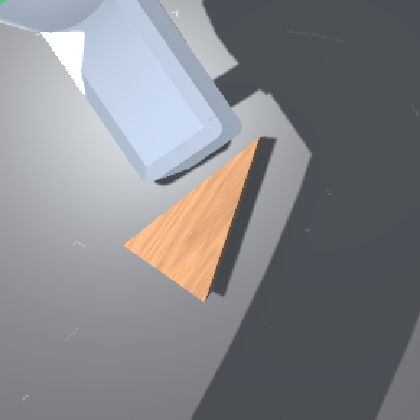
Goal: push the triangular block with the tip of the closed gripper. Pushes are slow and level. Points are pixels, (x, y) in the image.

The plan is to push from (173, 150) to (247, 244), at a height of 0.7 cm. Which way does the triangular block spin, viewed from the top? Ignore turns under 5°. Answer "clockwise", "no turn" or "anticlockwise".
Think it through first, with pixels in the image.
In the image, it goes mostly down.
The center of mass is at (199, 224).
The push's line passes right of the center of mass.
Pushing down, right of the center of mass, turns it clockwise.
Answer: clockwise
